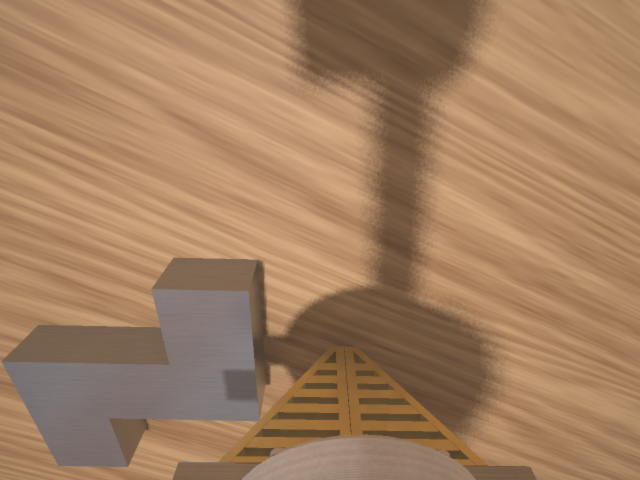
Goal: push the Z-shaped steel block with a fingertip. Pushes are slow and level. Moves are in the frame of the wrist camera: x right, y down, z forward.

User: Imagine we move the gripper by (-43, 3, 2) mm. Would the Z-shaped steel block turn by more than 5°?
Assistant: No.

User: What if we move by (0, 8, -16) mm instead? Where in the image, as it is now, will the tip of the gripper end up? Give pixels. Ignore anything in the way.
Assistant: (347, 394)
